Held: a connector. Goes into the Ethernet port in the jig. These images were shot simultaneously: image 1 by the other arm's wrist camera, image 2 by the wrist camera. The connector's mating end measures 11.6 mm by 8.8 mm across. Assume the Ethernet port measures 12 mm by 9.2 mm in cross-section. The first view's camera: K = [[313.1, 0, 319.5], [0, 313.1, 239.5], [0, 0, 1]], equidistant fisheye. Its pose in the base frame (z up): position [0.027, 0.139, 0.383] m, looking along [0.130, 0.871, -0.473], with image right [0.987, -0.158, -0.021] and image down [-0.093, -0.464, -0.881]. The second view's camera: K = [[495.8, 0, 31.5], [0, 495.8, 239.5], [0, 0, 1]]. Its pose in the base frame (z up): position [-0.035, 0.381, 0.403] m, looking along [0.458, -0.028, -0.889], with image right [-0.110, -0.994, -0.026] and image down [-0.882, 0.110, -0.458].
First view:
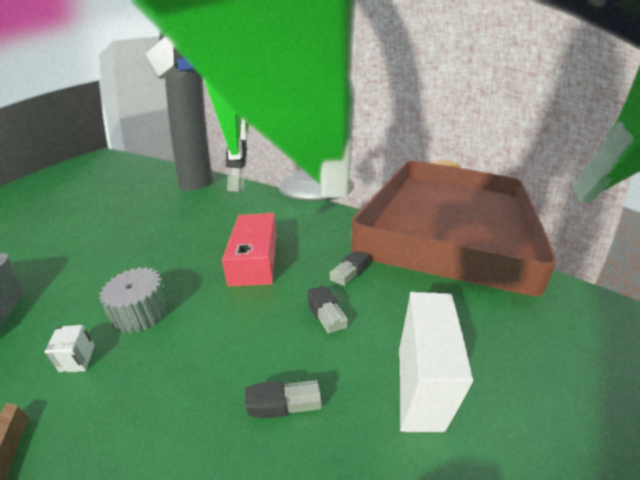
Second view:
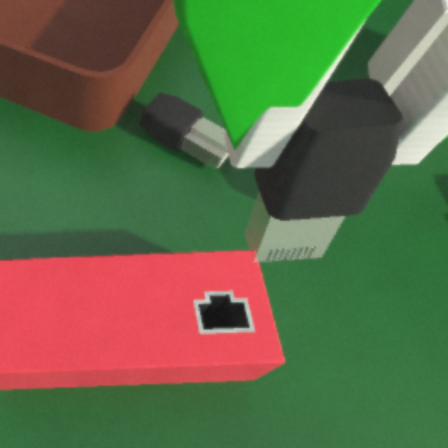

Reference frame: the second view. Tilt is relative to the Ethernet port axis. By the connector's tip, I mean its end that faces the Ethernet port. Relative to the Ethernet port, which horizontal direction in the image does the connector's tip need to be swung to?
Left
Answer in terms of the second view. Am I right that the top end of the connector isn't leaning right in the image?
Yes
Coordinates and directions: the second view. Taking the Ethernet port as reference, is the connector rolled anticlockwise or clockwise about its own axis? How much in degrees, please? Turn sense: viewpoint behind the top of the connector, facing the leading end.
clockwise, 1°
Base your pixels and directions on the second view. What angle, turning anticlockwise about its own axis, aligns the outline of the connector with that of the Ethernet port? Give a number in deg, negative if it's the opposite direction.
+1
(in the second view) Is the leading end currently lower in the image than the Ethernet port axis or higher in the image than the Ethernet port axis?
lower
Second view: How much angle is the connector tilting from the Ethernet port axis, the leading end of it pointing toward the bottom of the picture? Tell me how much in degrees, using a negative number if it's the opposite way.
+9
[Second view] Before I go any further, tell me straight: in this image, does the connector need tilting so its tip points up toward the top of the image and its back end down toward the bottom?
Yes
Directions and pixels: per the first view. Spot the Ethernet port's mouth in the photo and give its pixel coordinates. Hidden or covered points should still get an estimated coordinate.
(243, 249)
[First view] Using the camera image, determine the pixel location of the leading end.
(234, 189)
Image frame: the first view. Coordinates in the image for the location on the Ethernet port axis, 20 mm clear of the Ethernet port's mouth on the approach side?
(239, 222)
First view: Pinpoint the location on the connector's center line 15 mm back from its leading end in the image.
(235, 166)
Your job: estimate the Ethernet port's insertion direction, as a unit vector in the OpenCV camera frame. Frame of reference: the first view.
[0.02, 0.88, 0.47]
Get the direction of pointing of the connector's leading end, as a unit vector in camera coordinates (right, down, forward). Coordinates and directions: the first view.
[-0.13, 0.93, 0.35]
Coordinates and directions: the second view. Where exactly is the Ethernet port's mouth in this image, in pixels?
(223, 315)
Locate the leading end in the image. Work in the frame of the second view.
(281, 245)
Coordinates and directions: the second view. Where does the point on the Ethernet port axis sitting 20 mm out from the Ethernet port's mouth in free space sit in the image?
(251, 287)
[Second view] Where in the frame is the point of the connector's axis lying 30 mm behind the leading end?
(338, 118)
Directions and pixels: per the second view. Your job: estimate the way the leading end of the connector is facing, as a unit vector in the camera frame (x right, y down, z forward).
[0.14, 0.59, 0.80]
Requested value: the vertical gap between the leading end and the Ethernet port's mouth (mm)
42.7 mm
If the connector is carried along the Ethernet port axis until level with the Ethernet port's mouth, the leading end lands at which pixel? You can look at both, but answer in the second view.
(212, 319)
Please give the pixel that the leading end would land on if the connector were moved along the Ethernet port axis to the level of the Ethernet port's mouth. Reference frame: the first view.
(242, 246)
